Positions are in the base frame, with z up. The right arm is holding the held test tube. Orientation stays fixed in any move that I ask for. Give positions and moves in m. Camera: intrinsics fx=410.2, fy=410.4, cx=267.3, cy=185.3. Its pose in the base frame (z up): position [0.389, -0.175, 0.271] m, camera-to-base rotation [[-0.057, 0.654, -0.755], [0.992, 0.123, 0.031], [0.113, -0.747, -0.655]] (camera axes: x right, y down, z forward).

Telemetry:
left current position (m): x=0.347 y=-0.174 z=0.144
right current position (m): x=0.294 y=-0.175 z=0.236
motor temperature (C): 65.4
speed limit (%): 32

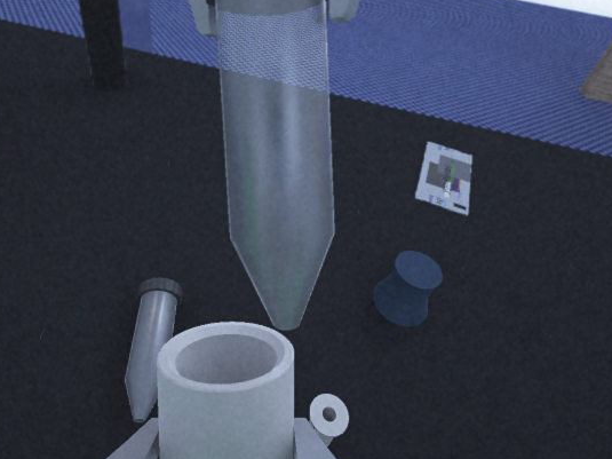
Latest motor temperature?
65.4 C
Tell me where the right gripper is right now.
x=0.294 y=-0.175 z=0.236
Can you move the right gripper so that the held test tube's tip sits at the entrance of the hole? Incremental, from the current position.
x=0.000 y=-0.014 z=-0.016
